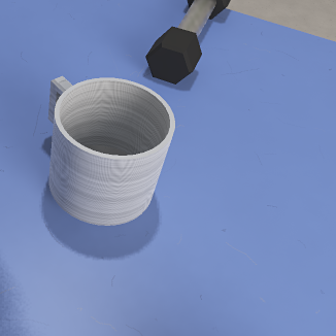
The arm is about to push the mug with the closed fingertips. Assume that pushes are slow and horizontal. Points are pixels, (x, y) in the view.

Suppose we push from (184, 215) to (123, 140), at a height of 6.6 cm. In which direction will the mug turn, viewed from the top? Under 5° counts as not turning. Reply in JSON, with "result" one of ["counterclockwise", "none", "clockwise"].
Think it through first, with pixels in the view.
In the view, it goes mostly up.
The center of mass is at (101, 153). Projected to the push's height, it's at (106, 122).
The push's line passes through the center of mass.
Pushing up, through the center of mass, slides it with almost no turn.
Answer: {"result": "none"}
